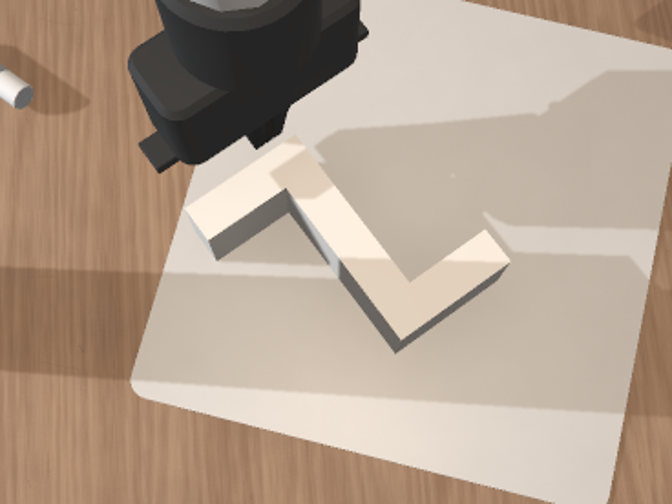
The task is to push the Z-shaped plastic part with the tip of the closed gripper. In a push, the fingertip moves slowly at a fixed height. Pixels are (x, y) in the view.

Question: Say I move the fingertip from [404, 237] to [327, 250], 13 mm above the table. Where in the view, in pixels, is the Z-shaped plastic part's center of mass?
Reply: [346, 245]

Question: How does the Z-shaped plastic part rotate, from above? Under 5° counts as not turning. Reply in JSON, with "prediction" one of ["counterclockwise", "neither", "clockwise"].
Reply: {"prediction": "neither"}
